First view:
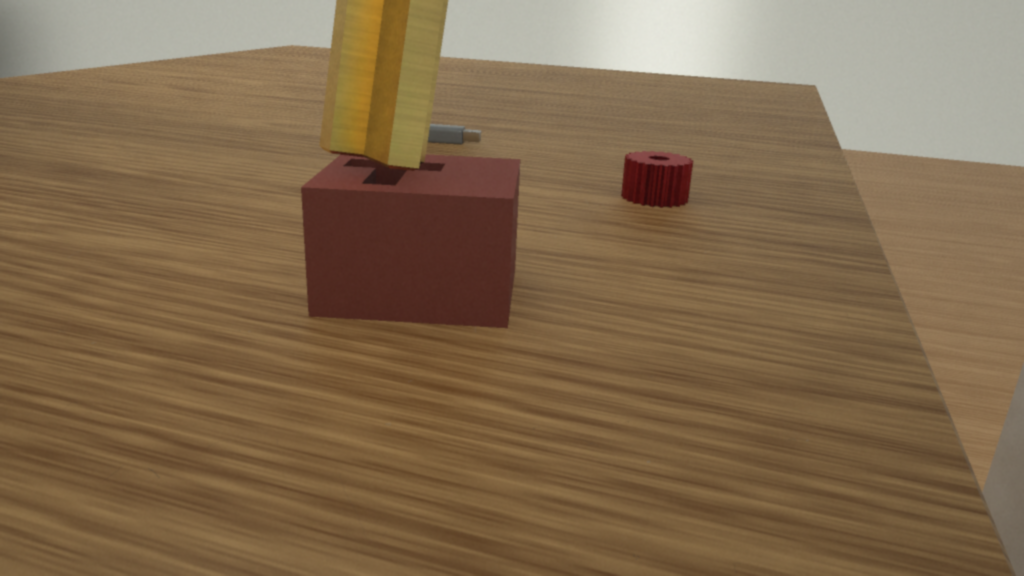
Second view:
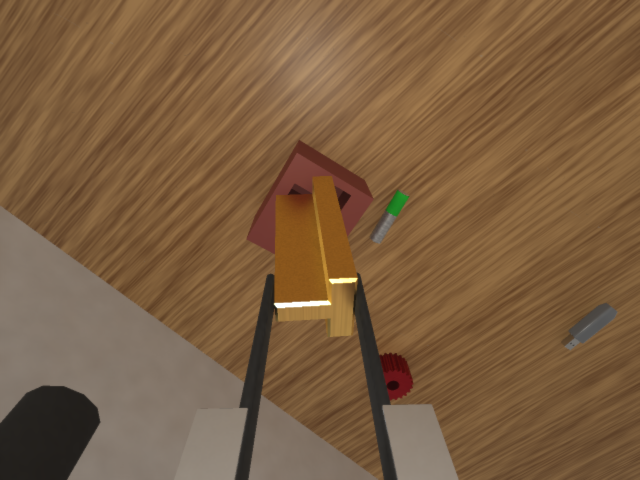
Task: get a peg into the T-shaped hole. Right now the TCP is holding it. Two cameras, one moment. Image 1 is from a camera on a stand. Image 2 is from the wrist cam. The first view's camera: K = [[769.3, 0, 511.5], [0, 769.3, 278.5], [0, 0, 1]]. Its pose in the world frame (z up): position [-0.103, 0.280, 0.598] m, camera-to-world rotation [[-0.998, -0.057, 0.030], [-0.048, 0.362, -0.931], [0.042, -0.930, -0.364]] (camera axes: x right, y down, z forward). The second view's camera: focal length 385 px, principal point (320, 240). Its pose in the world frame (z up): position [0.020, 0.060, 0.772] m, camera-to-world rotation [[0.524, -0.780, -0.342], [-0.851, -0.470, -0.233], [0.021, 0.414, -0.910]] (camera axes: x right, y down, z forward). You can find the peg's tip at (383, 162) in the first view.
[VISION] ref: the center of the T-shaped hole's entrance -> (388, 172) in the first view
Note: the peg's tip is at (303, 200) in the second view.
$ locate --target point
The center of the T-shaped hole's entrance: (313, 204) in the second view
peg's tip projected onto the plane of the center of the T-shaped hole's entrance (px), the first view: (384, 177)
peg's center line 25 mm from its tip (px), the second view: (306, 221)
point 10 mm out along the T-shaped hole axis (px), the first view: (388, 143)

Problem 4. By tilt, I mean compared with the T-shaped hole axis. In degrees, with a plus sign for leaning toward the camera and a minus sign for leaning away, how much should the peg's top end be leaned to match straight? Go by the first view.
+7°
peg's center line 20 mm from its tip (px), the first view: (391, 102)
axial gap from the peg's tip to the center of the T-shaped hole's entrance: 5.3 mm
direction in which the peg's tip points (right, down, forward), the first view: [-0.17, 0.96, 0.22]
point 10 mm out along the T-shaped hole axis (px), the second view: (313, 209)

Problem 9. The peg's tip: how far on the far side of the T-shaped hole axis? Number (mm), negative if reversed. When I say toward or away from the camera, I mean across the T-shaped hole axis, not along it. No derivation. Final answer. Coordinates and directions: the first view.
-7.4

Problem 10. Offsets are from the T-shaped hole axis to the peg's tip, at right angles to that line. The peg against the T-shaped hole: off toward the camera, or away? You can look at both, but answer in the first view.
toward the camera

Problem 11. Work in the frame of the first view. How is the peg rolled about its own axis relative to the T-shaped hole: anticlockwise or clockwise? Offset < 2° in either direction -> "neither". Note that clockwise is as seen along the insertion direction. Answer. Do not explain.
anticlockwise
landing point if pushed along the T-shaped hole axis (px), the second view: (303, 198)

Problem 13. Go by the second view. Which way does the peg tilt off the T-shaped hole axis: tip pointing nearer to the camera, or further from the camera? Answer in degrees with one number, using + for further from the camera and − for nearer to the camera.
-11

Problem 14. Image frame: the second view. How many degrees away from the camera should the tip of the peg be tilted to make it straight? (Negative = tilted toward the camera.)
11°
